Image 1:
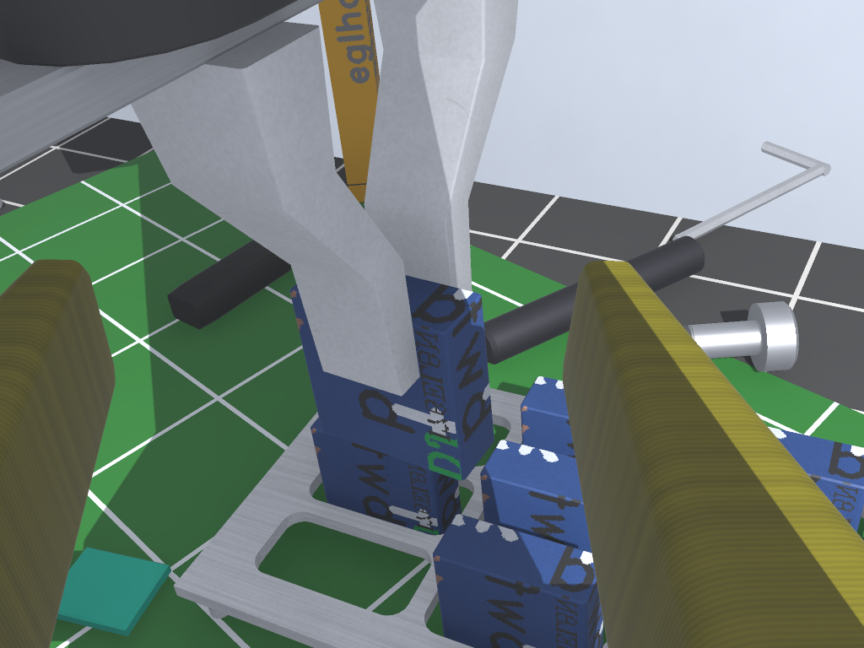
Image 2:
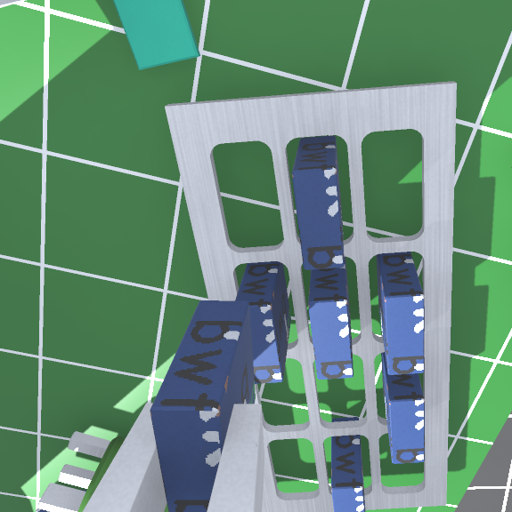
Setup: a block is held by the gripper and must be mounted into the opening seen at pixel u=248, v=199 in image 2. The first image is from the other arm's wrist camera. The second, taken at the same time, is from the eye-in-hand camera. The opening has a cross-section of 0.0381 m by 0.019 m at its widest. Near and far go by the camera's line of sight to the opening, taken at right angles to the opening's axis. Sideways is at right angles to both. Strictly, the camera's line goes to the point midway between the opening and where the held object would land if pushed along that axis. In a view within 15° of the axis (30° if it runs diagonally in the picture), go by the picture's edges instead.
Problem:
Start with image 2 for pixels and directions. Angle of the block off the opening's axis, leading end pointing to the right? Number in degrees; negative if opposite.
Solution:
0
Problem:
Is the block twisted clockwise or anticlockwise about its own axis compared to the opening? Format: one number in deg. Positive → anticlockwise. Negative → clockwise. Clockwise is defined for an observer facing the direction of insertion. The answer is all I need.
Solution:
-6
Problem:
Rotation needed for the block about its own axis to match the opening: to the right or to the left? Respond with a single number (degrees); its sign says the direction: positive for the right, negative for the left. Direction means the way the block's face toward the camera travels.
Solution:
-6
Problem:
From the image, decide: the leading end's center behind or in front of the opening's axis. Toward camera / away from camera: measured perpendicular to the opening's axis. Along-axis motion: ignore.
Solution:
behind
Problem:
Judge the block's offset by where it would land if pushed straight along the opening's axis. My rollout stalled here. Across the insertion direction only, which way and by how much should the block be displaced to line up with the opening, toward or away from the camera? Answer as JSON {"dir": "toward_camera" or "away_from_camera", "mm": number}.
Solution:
{"dir": "toward_camera", "mm": 20.0}
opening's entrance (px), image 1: (342, 560)
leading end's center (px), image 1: (406, 435)
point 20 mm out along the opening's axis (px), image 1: (327, 496)
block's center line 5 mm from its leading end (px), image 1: (403, 415)
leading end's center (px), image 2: (228, 352)
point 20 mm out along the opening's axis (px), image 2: (236, 228)
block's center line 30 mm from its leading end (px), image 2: (195, 461)
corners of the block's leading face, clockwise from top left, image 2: (198, 299), (249, 300), (256, 399), (210, 398)
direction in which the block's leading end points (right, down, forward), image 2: [0.00, -0.39, 0.92]
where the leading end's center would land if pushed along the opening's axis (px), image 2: (256, 259)
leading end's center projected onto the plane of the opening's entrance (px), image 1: (429, 592)
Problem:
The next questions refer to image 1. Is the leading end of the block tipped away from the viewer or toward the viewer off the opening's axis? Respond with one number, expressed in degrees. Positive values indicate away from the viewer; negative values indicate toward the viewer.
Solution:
0
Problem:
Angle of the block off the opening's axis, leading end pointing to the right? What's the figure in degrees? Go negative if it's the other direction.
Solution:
1
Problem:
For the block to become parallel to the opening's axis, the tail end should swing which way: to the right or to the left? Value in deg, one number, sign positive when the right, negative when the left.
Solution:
1
